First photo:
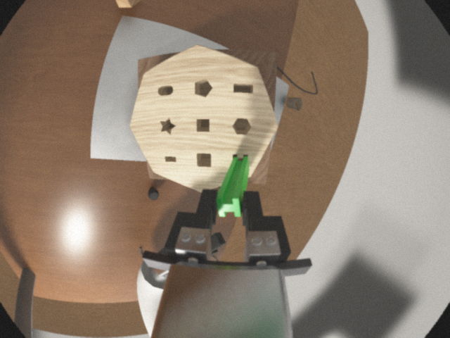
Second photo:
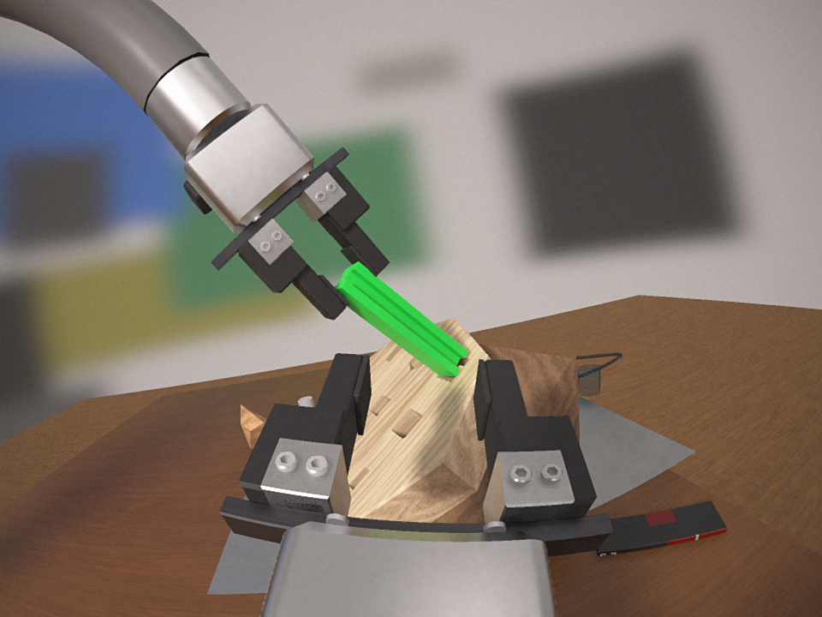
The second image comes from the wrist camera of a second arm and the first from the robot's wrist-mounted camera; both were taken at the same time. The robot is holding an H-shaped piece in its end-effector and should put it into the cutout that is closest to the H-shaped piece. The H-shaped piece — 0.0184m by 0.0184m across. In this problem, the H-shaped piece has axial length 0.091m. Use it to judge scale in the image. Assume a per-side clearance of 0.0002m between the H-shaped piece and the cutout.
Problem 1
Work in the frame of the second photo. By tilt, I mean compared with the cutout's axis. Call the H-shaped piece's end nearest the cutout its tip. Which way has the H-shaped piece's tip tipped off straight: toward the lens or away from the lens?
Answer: Away from the lens, by 2.1°.
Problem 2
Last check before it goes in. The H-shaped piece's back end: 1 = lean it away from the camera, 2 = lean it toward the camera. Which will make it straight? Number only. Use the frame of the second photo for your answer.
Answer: 1
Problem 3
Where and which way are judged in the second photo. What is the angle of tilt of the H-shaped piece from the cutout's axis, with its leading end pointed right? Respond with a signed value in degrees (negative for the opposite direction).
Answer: 8.5
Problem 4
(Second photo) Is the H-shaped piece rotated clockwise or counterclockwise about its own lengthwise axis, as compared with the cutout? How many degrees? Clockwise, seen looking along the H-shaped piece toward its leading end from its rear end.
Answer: 10.0° counterclockwise
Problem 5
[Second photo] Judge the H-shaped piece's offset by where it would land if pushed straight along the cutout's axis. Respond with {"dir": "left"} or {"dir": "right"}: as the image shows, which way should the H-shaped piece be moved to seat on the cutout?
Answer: {"dir": "left"}
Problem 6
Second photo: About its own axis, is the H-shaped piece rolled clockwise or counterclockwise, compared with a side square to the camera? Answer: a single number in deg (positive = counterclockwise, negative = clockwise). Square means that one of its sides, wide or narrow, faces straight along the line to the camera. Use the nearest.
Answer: 22.6
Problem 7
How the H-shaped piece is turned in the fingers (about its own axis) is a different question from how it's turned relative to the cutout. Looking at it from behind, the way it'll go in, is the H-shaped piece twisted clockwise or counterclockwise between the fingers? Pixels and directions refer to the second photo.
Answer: counterclockwise
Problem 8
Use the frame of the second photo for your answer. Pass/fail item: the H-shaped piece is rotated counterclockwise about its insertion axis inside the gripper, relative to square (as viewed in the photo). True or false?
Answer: True
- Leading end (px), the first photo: [241, 163]
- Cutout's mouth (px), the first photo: [239, 161]
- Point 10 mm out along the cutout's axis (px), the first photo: [240, 164]
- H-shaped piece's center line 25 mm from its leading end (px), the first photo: [239, 171]
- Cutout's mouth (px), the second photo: [452, 368]
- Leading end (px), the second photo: [454, 364]
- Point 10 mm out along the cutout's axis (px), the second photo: [442, 358]
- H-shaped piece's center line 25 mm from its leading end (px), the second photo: [427, 343]
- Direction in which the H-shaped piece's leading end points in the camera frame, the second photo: [0.72, 0.59, 0.36]
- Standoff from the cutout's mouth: 1.7 mm
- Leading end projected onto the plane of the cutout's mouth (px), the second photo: [455, 365]
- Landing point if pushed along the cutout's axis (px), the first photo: [241, 162]
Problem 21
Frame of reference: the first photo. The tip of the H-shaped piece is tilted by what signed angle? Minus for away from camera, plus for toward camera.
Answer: -1.8°
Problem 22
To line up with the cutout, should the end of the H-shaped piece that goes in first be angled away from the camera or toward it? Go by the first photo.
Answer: toward
